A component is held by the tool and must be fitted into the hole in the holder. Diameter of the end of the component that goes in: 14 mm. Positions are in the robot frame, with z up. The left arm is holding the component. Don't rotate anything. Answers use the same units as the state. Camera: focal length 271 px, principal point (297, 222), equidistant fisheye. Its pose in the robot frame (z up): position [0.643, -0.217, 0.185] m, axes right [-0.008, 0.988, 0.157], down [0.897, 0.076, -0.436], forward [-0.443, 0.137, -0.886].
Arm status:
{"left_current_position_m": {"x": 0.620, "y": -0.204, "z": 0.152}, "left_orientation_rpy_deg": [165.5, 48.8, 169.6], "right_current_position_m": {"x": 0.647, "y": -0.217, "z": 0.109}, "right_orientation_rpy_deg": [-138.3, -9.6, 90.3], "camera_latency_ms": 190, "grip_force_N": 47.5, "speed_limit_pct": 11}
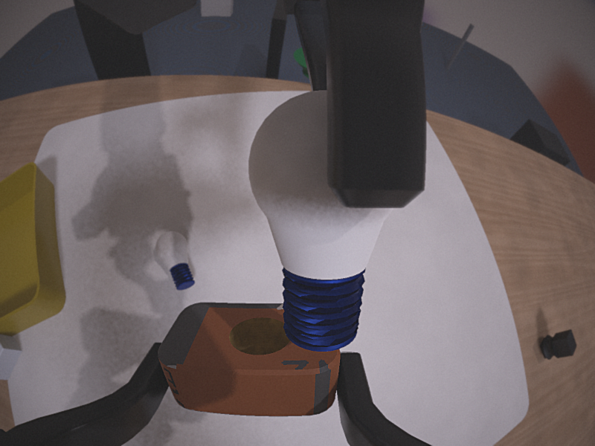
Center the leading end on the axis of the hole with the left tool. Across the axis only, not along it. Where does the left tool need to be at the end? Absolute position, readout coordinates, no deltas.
{"x": 0.613, "y": -0.216, "z": 0.141}

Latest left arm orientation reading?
[165.5, 48.8, 169.6]
